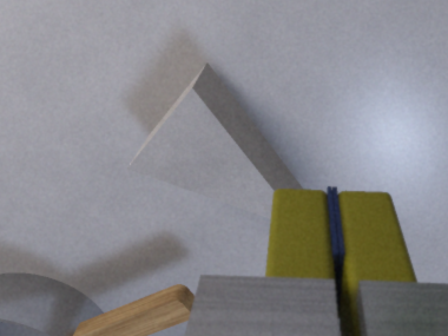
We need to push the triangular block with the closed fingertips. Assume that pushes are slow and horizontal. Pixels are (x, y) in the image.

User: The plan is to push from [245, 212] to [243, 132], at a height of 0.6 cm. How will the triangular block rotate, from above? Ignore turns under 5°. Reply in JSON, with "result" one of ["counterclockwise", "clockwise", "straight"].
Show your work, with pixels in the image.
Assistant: In the image, it goes mostly up.
The center of mass is at [217, 148]. Projected to the push's height, it's at [221, 136].
The push's line passes right of the center of mass.
Pushing up, right of the center of mass, turns it counterclockwise.
Answer: {"result": "counterclockwise"}
